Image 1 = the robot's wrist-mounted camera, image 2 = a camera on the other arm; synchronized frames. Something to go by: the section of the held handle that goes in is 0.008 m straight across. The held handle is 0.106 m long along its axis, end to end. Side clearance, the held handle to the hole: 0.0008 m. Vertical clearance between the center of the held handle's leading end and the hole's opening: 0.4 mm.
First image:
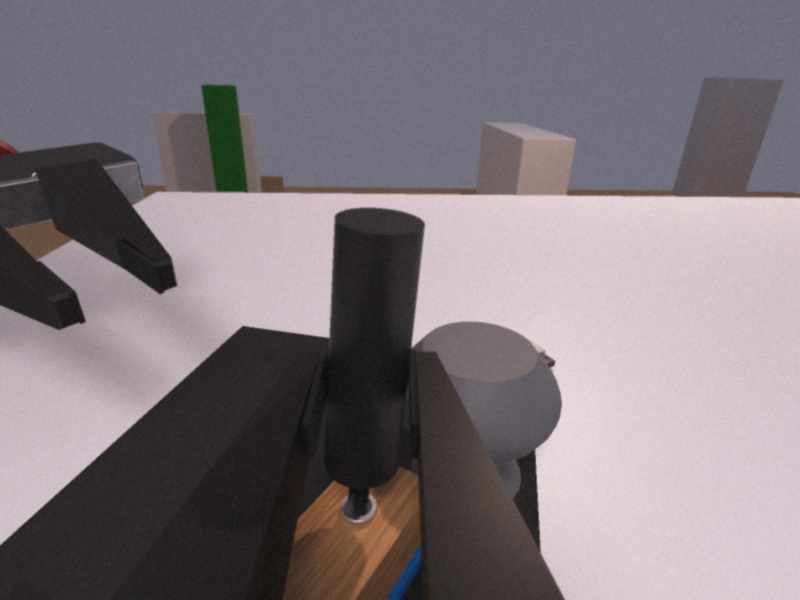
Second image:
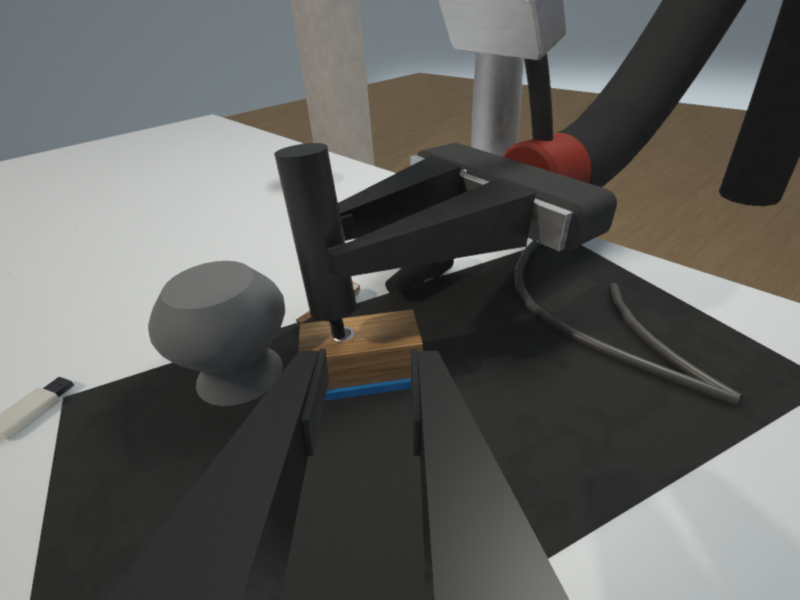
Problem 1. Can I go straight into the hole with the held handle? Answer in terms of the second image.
Not yet. Swing the held handle's top 4 degrees to the near side, pivoting on its tip. Move the held handle 2.5 mm right and 1.7 mm to the far side. Then push it straight in.
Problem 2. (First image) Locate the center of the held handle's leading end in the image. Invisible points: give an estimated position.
(358, 498)
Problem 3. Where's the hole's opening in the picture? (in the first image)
(359, 505)
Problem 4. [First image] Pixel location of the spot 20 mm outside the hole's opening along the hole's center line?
(358, 464)
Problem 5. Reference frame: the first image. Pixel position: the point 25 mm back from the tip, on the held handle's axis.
(362, 446)
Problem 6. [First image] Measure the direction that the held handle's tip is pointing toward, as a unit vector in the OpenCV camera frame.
[-0.09, 0.90, 0.43]
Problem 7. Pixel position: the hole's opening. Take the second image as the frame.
(343, 333)
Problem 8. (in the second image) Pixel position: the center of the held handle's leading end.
(339, 335)
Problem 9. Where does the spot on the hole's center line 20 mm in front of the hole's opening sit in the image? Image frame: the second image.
(338, 305)
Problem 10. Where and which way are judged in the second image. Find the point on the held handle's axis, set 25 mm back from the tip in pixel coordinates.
(331, 299)
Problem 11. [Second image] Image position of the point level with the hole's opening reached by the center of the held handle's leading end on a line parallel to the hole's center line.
(339, 335)
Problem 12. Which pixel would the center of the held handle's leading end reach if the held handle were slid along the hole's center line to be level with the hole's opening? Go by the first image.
(358, 498)
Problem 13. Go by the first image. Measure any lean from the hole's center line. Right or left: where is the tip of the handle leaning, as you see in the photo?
left
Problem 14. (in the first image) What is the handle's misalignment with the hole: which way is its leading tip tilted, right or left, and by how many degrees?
Left, 4 degrees
